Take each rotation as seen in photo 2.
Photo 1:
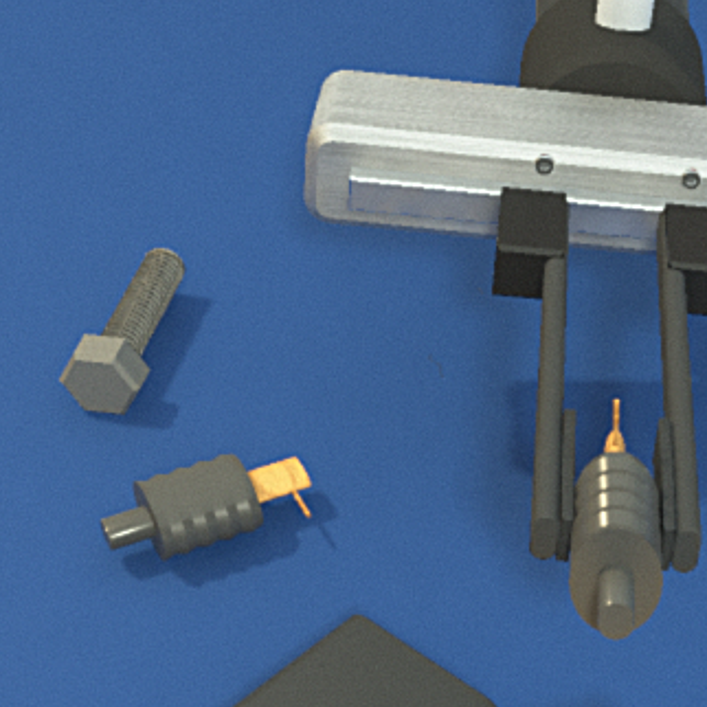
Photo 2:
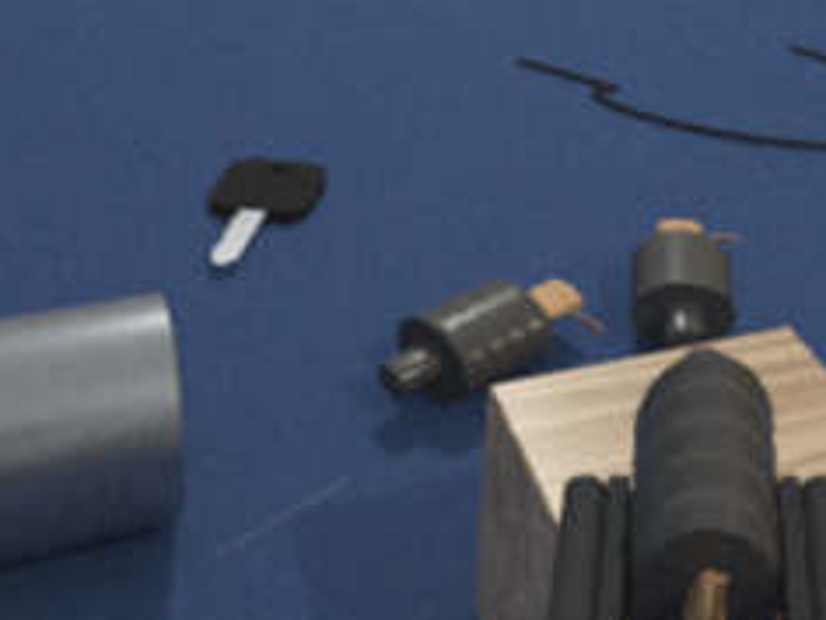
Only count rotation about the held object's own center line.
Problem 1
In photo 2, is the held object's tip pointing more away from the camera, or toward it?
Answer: Away
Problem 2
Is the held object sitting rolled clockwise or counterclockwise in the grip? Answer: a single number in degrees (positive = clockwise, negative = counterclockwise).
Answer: 6
